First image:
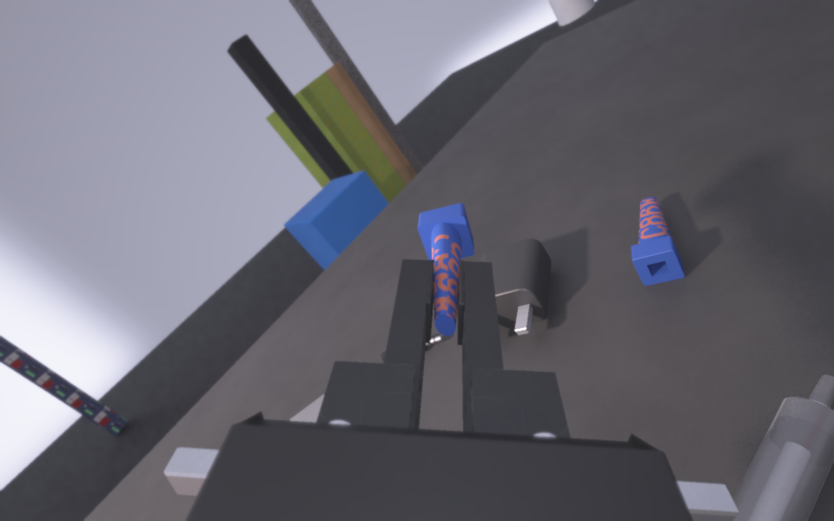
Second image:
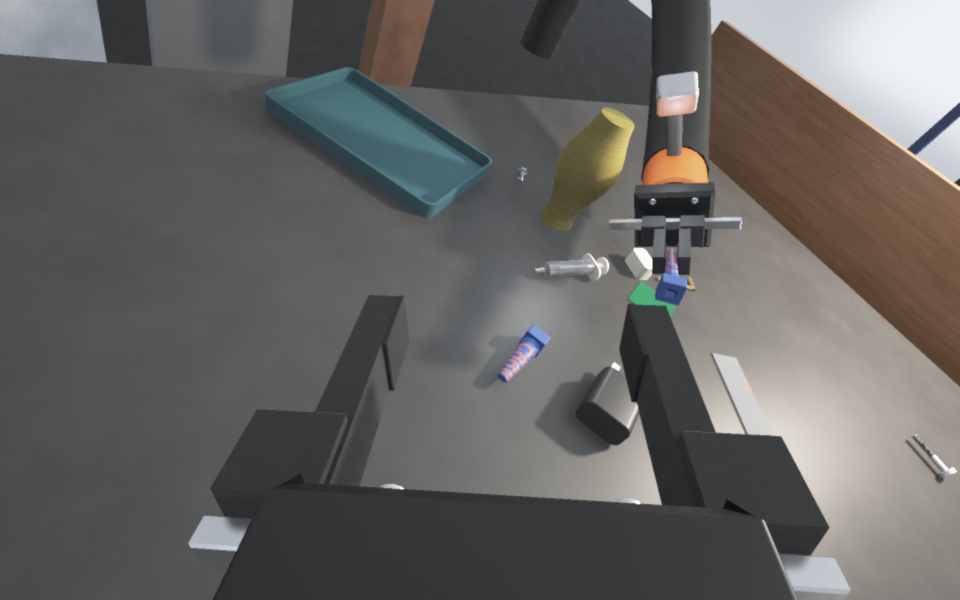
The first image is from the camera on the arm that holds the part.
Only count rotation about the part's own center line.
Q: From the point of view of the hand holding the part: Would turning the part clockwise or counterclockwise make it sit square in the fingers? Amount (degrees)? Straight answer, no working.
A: 17° clockwise

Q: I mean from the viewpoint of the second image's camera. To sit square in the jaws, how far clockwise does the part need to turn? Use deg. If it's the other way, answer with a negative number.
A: -17

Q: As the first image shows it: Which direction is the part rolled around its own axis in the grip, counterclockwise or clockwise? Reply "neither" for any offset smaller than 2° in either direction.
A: Counterclockwise

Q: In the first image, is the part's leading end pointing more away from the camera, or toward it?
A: Away
